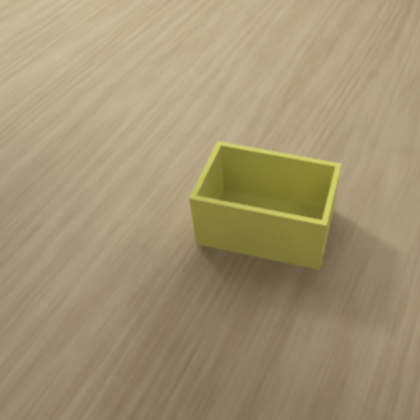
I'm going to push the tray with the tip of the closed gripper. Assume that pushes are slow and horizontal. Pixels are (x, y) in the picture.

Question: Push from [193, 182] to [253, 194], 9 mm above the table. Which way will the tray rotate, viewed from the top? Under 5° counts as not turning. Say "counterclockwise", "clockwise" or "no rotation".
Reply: clockwise
